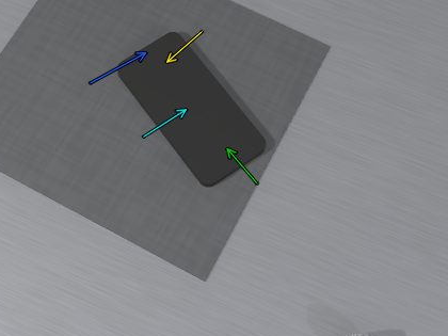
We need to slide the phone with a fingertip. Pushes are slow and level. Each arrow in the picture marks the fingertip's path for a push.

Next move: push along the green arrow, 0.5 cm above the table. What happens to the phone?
It slides along with almost no turn.
